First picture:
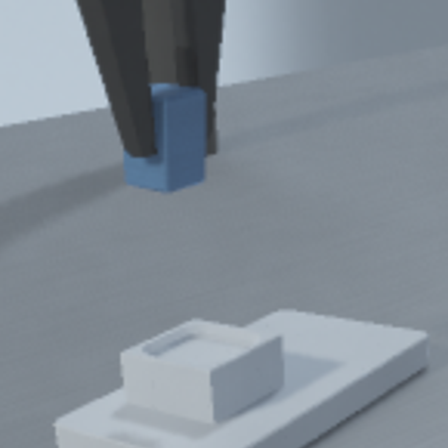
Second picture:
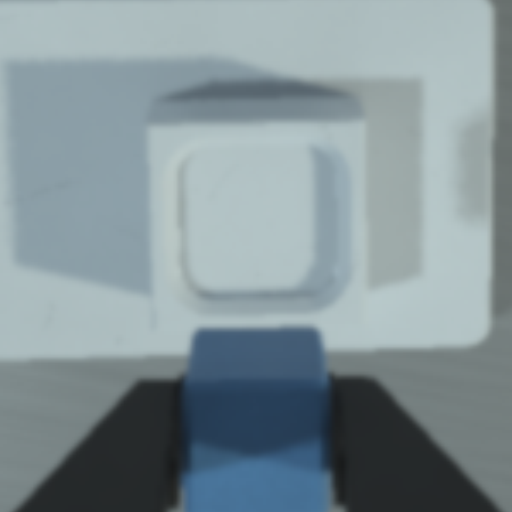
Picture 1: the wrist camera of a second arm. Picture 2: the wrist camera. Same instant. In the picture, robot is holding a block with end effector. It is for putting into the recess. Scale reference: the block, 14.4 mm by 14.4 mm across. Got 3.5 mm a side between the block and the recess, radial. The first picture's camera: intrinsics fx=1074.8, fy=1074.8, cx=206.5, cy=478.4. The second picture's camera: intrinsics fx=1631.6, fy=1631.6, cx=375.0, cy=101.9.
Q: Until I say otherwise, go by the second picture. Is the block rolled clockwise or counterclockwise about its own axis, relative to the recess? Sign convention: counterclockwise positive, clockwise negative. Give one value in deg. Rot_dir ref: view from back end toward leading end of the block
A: -1
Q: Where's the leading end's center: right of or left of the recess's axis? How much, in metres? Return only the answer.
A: 0.000 m
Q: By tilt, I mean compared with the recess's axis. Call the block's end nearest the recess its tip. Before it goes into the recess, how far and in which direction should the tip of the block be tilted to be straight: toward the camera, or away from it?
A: 5° toward the camera
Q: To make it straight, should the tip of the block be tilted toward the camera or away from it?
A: The tip should be tilted 5° toward the camera.
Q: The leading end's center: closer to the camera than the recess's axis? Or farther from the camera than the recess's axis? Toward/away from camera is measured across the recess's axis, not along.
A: Farther
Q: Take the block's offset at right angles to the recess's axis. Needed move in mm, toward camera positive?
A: 7 mm
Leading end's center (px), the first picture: (165, 183)
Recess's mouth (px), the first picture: (201, 343)
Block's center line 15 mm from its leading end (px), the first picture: (163, 118)
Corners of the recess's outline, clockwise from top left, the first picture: (140, 350), (195, 324), (261, 336), (207, 363)
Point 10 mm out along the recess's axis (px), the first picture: (197, 304)
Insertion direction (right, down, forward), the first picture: [0.08, 0.89, 0.44]
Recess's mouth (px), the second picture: (257, 226)
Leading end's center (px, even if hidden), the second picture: (257, 388)
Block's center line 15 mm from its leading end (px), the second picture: (256, 432)
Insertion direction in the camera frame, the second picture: [-0.07, -0.22, 0.97]
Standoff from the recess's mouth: 0.039 m
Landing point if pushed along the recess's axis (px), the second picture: (257, 275)
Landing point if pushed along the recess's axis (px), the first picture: (181, 338)
